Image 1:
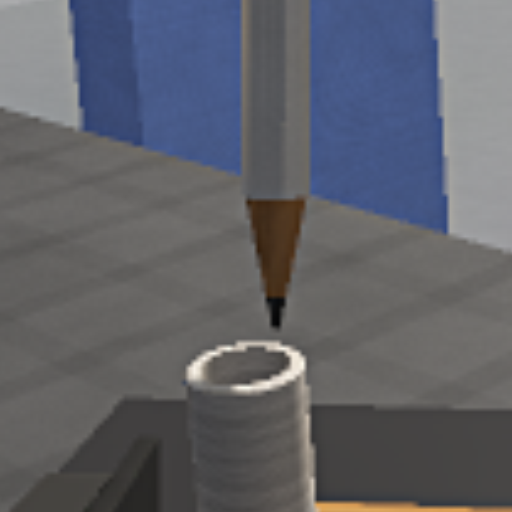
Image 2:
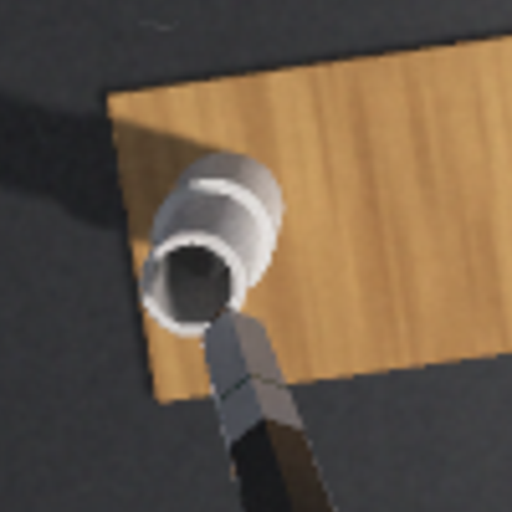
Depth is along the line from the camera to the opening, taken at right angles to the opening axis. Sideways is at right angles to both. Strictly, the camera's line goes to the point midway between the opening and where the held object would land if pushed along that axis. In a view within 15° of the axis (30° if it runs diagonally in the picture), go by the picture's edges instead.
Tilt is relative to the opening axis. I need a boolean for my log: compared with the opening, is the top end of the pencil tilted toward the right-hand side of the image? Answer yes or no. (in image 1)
yes
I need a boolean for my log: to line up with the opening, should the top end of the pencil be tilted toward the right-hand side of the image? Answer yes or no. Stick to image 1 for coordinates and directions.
no
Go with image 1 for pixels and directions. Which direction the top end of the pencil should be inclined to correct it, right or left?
It should be inclined to the left.
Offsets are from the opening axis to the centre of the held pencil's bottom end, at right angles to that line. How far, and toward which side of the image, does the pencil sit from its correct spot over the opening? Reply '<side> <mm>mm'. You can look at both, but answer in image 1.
right 4.1mm
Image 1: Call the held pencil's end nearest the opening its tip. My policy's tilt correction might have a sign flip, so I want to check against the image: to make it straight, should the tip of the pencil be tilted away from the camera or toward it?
The tip should be tilted away from the camera.
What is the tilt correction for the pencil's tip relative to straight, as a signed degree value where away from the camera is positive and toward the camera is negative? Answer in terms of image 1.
+9°
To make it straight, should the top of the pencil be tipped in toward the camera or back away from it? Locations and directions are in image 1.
It should be tipped 9 degrees in toward the camera.
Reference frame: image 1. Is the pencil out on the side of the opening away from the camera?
Yes
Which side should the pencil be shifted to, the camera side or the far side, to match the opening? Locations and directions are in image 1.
The camera side, 2.9 mm.
